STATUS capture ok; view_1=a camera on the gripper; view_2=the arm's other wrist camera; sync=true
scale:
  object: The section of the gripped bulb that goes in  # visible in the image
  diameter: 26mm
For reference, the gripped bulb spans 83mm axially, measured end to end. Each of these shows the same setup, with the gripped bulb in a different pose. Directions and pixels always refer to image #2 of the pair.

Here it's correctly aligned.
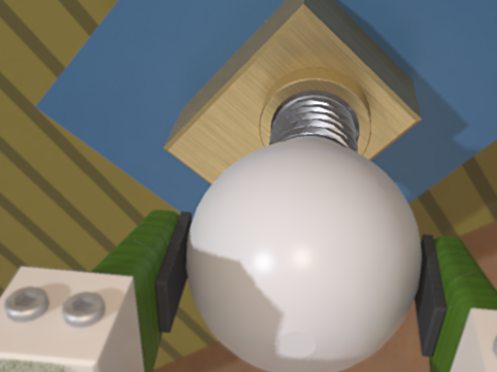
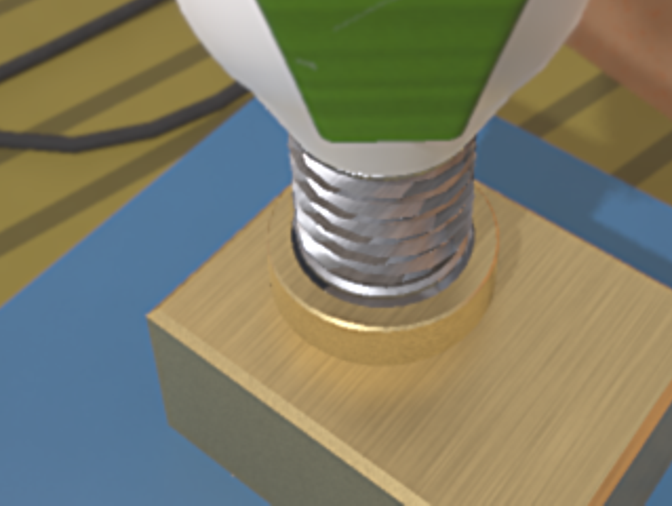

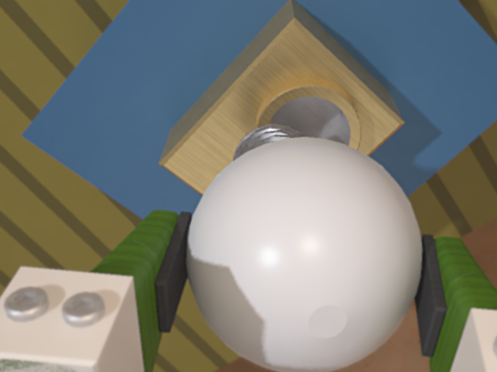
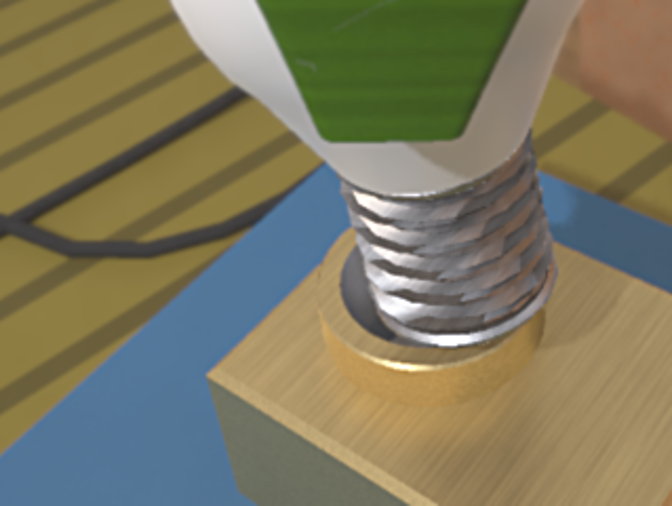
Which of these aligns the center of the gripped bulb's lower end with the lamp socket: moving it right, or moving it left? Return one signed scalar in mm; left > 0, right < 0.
5
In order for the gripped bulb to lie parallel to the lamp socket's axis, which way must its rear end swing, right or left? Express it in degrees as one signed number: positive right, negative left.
6
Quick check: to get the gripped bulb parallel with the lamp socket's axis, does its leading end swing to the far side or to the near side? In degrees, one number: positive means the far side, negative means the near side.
6
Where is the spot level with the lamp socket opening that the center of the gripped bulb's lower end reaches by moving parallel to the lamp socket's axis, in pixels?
(469, 331)
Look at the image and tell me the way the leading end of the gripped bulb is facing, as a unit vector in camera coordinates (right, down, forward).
[0.21, 0.86, 0.46]

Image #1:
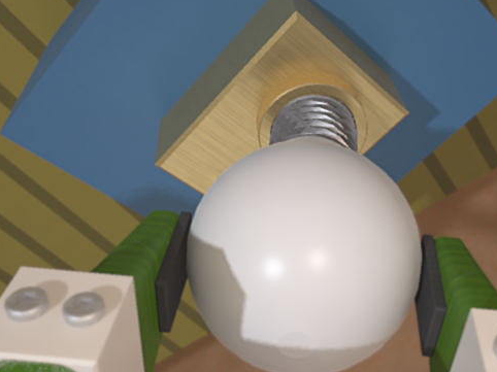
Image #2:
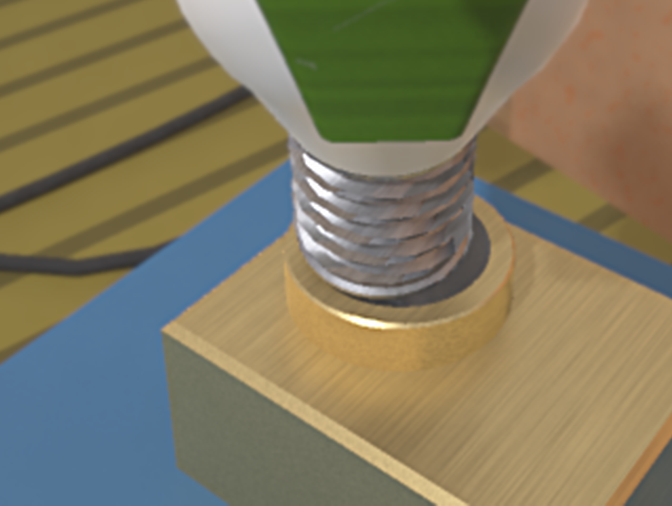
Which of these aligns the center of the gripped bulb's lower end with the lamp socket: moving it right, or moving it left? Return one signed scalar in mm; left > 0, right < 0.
-2
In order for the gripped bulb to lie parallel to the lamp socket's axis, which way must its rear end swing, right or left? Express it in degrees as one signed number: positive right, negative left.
0
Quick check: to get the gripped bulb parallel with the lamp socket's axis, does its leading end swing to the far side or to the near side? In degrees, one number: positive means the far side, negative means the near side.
-11
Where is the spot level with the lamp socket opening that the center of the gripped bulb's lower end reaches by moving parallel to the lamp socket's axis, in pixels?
(382, 244)
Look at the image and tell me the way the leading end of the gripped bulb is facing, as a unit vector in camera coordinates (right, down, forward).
[0.00, 0.77, 0.64]

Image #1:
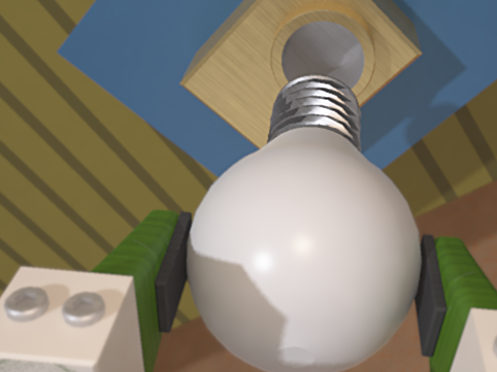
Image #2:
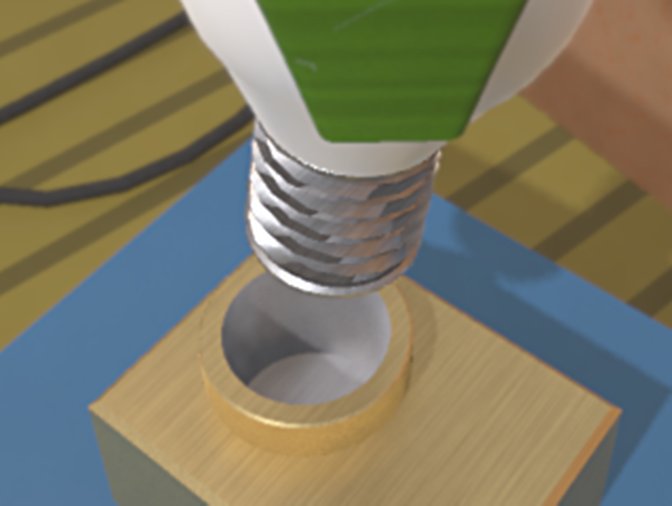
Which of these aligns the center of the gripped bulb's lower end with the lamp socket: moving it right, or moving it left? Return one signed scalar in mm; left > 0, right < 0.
5
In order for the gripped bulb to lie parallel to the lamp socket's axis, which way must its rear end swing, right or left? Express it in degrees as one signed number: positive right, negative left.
-8
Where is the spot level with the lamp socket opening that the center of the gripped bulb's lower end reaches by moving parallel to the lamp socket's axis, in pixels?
(336, 331)
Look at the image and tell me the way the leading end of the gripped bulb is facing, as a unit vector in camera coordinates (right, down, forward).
[-0.14, 0.77, 0.63]

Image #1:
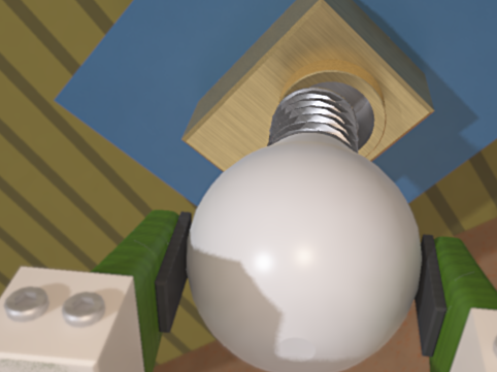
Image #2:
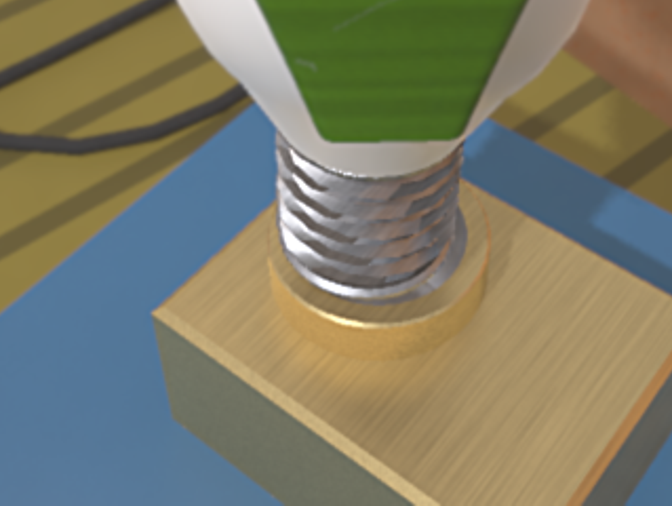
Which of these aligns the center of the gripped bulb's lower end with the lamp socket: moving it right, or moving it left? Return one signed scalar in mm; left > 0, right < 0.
-2
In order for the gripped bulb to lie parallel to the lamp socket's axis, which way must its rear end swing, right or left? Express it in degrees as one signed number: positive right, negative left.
-3
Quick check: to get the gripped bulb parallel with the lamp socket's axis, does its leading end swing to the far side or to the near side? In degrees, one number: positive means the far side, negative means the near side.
0
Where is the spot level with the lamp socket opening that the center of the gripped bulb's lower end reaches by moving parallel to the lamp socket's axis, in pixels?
(365, 258)
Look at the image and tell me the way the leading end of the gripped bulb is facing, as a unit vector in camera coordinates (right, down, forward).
[-0.05, 0.77, 0.63]
